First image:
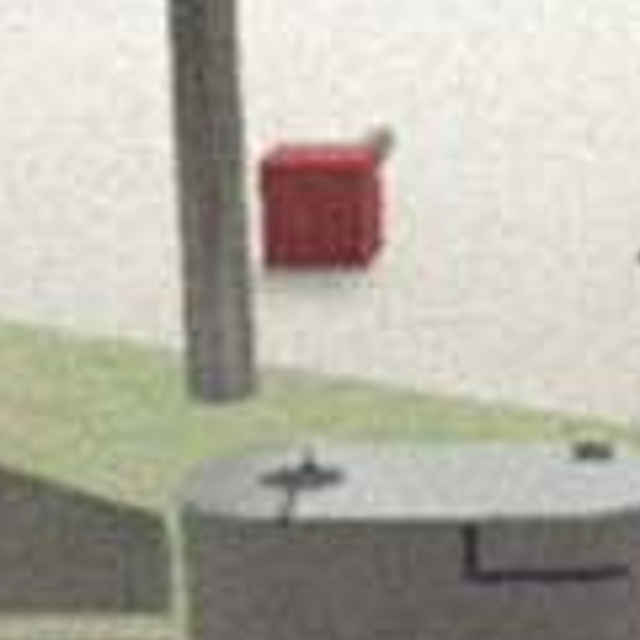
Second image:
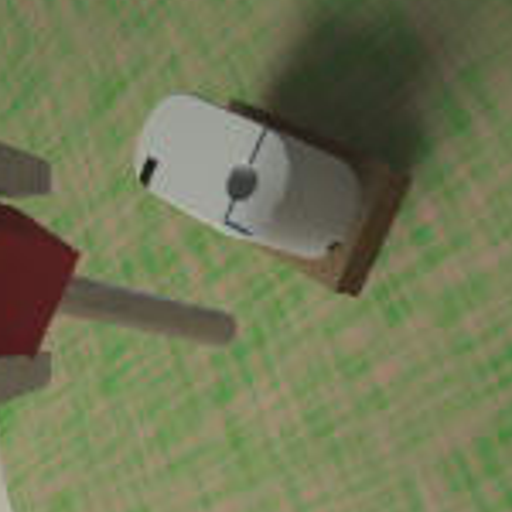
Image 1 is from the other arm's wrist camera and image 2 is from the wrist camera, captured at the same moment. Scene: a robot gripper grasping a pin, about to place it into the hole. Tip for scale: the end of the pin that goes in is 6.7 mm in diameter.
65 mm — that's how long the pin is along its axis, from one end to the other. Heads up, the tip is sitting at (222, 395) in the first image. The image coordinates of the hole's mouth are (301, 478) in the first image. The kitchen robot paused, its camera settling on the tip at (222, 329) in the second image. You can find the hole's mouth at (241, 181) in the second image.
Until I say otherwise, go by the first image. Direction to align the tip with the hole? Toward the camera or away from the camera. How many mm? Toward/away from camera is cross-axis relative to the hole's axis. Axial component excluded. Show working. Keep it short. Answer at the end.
The first image: tip at (222, 395), hole at (301, 478)
The second image: tip at (222, 329), hole at (241, 181)
Let g be the gap along the axis, d the offset away from the first image's camera, and s the offset to the right in the first image
s ≈ -6.6 mm
In the first image it looks 8.2 mm out along the axis: 0.96 g + 0.29 d = 8.2
In the second image it looks 27.1 mm across the axis (down is positive): 1.0 d + 0.06 s = 27.1
Solving: g = 0.2 mm, d = 27.5 mm
=> 27.5 mm toward

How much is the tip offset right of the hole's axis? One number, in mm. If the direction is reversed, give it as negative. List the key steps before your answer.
Tip at (222, 395), hole at (301, 478)
Gap along the axis ≈ 0.3 mm
Pushed straight in, it lands at (222, 397)
Its miss has a component of 73.9 px left
Scale that way ≈ 11.17 px/mm
Offset = 73.9 / 11.17 = 6.6 mm
=> -6.6
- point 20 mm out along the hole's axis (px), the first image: (288, 247)
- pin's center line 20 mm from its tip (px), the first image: (211, 186)
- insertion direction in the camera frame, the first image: [0.02, 0.94, 0.34]
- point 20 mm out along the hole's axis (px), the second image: (171, 156)
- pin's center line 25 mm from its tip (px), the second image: (128, 308)
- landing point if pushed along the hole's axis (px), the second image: (223, 329)

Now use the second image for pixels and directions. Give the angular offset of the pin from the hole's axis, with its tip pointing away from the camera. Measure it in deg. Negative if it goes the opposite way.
-1
